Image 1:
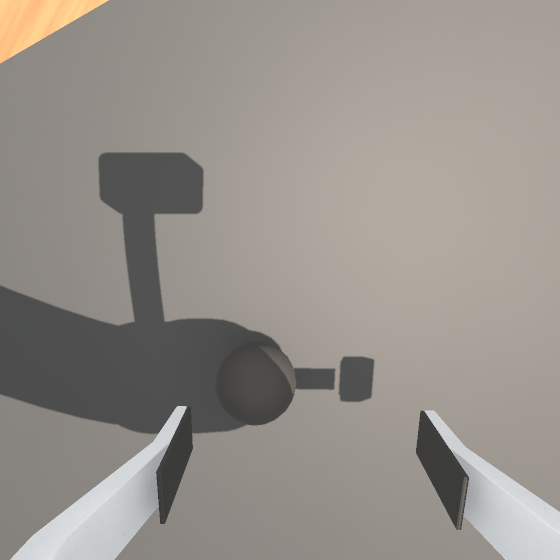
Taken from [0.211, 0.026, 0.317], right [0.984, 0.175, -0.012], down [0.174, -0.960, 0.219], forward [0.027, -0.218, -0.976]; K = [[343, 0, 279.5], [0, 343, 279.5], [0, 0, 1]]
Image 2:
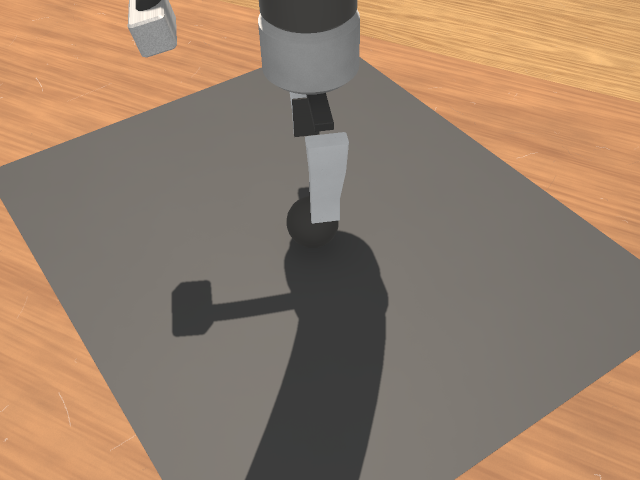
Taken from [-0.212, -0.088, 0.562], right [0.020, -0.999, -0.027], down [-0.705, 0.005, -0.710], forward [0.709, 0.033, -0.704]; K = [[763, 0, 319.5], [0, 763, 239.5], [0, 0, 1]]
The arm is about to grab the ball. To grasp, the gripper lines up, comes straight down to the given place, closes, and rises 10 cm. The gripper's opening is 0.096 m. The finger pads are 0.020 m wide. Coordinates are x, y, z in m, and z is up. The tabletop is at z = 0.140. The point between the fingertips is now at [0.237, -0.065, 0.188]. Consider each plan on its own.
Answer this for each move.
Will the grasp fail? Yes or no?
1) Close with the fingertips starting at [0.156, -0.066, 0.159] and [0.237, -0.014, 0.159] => Yes
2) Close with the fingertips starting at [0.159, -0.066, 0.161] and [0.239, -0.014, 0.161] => Yes
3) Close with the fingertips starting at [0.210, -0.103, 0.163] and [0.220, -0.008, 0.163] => No
